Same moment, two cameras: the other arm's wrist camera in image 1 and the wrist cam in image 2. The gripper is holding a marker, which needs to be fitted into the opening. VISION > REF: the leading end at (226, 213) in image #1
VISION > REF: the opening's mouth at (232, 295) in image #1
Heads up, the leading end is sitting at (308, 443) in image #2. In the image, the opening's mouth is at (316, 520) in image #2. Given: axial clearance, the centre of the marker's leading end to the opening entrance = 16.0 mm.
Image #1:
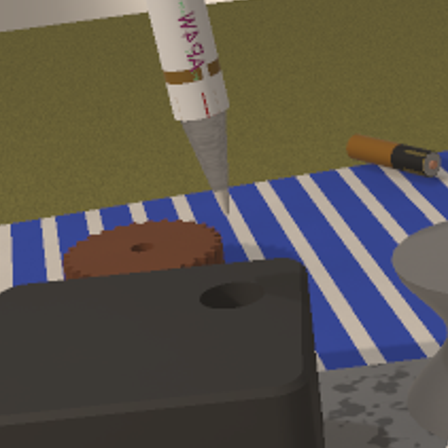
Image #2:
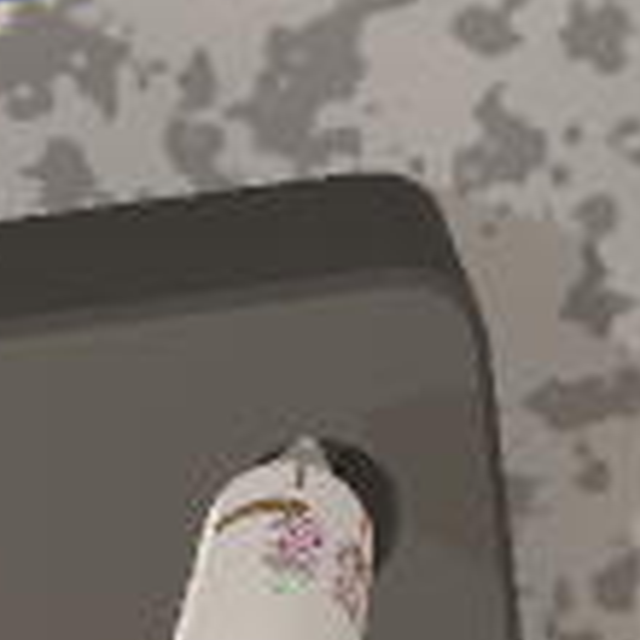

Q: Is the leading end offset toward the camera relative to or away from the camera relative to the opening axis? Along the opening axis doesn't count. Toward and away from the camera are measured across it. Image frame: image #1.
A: Away

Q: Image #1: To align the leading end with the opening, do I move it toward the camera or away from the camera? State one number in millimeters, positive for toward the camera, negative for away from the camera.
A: 12

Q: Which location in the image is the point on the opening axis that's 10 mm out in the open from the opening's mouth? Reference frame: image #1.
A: (227, 255)

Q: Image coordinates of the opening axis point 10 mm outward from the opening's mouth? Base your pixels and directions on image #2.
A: (322, 554)

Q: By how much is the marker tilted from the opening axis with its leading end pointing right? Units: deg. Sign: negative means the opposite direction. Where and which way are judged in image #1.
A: 6.2

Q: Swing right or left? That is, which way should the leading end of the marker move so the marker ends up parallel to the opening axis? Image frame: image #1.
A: Left

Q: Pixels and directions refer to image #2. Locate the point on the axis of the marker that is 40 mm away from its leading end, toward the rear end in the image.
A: (276, 601)

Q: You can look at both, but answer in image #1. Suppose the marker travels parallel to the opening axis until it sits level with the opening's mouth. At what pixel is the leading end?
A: (234, 275)

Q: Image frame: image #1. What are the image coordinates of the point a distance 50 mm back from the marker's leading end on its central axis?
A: (179, 15)

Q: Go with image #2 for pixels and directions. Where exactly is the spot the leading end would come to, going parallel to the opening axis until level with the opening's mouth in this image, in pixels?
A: (299, 394)

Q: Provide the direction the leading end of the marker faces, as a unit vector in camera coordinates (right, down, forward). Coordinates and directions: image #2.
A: [0.10, -0.33, 0.94]

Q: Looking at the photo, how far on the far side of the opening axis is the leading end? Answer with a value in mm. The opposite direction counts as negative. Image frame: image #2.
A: -12

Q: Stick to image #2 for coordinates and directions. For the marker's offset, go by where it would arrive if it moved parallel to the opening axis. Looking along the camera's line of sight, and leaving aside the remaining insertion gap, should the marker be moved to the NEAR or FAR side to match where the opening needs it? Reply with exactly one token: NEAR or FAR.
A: FAR
